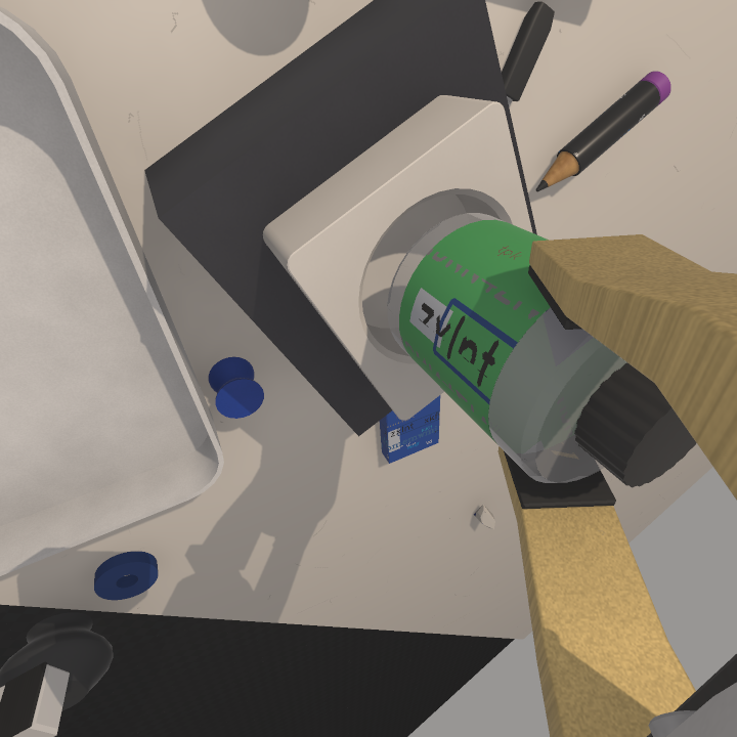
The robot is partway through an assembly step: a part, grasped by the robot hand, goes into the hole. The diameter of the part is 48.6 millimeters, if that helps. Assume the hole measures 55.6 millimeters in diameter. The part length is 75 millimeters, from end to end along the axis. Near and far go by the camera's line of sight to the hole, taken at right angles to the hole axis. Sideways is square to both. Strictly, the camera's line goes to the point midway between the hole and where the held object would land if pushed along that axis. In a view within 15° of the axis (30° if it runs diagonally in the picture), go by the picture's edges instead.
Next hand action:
It's lined up and straight, so guide it straight in.
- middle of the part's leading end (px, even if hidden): (452, 289)
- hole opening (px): (442, 285)
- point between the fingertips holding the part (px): (557, 363)
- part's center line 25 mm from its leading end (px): (503, 325)
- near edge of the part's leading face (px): (406, 257)
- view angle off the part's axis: 43.4°
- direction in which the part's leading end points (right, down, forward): [-0.43, -0.52, 0.74]
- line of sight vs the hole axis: 42.3°
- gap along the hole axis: 4.3 mm
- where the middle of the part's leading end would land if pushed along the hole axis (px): (444, 284)
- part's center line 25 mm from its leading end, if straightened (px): (503, 325)
